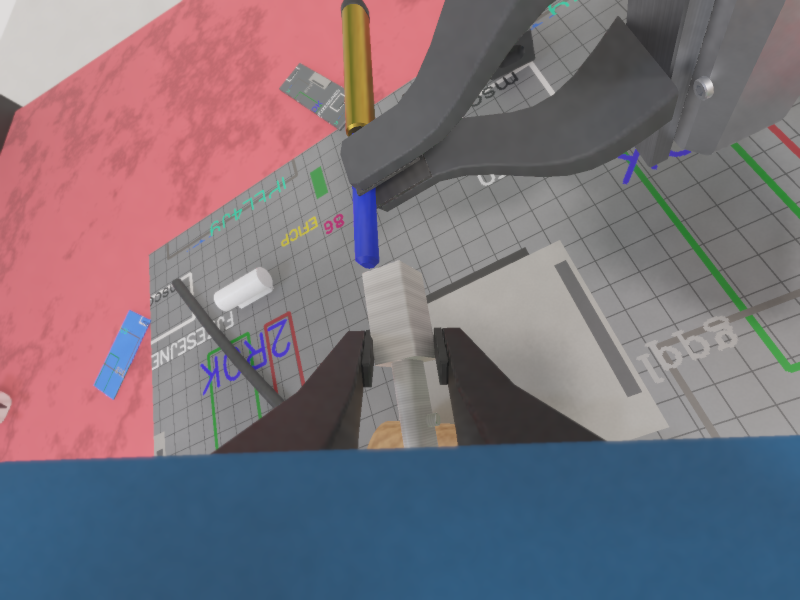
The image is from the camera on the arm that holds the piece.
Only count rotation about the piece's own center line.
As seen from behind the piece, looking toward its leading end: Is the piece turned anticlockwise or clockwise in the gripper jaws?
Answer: Anticlockwise
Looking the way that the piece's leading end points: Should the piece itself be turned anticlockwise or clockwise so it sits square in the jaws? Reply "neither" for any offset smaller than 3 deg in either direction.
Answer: Clockwise
